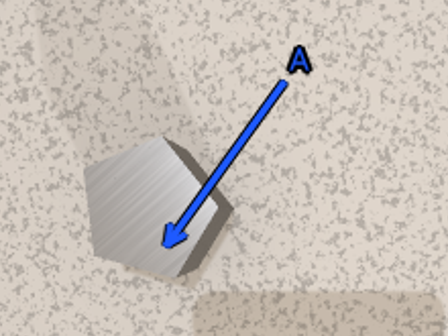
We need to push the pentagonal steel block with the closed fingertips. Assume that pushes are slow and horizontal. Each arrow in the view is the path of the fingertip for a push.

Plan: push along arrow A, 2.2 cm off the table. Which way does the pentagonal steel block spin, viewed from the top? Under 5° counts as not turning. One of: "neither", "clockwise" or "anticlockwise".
clockwise
